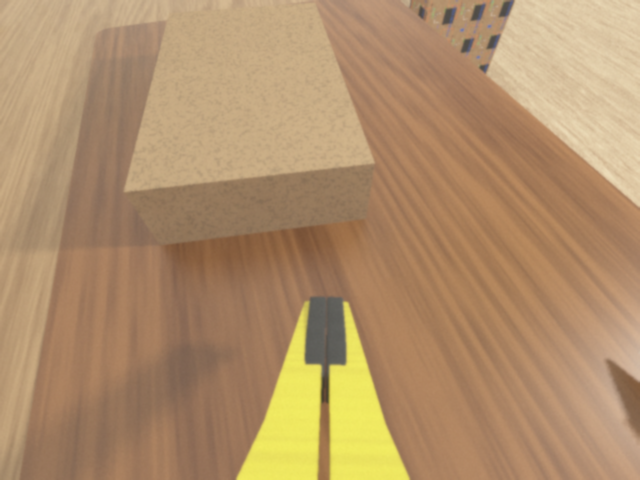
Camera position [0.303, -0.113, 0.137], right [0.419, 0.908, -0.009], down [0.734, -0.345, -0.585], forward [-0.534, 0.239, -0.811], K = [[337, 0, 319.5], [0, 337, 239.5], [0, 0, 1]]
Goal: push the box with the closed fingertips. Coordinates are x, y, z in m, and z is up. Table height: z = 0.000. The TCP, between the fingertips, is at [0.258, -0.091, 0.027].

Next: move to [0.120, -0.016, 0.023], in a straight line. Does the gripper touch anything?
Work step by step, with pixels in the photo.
Path of the gripper's tip: [326, 307] to [340, 79]
Height above the table: 0.027 m to 0.023 m
After 0.057 m, a finger hits the box at [322, 184].
Answer: Yes.

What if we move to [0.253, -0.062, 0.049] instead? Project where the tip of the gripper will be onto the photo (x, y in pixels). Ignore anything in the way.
[399, 230]

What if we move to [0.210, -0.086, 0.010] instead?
[291, 232]
